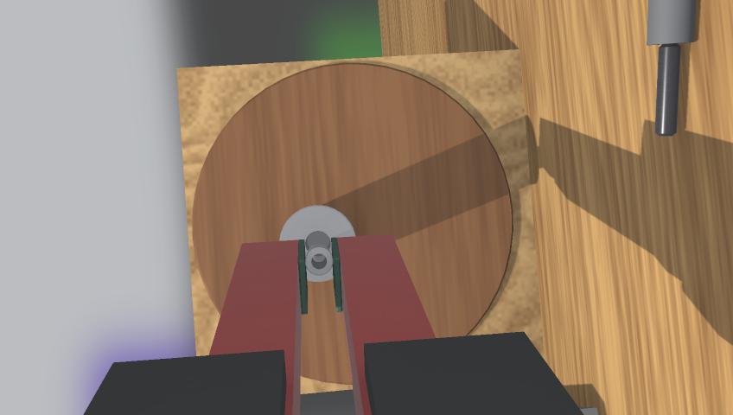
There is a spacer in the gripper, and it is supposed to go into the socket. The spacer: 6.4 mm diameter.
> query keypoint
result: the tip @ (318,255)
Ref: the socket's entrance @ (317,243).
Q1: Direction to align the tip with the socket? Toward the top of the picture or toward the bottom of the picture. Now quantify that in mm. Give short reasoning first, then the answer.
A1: Tip at (318,255), socket at (317,243)
Gap along the axis ≈ 1.0 mm
Pushed straight in, it lands at (318,255)
Its miss has a component of 11.9 px toward the bottom of the picture
Scale that way ≈ 3.72 px/mm
Offset = 11.9 / 3.72 = 3.2 mm
Final answer: Up, 3.2 mm
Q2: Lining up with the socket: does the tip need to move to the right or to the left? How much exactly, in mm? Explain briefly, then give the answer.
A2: Tip at (318,255), socket at (317,243)
Gap along the axis ≈ 1.0 mm
Pushed straight in, it lands at (318,255)
Its miss has a component of 0.8 px to the right
Scale that way ≈ 3.72 px/mm
Offset = 0.8 / 3.72 = 0.2 mm
Final answer: Left, 0.2 mm
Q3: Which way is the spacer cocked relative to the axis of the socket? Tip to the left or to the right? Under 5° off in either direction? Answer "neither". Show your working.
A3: Tip at (318,255)
20 mm back along its center line: (319,259)
If it were straight, that would be at (318,260)
The difference has a component of 0.5 px to the right
At about 4.26 px/mm, that's 0.5 / 4.26 = 0.1 mm
Its tail end leans asin(0.1 / 20) = 0° that way
Final answer: neither
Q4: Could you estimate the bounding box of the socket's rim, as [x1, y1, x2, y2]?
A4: [305, 230, 330, 256]
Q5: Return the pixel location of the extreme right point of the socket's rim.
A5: (330,243)
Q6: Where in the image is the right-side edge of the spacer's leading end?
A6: (330,255)
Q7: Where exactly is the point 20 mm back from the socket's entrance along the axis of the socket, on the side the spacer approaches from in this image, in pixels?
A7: (317,246)
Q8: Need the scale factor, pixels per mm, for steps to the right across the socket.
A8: 3.7
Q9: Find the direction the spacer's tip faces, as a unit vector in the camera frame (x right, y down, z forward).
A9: [-0.08, 0.03, 1.00]
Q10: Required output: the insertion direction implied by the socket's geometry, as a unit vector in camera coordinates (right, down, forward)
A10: [-0.07, 0.03, 1.00]
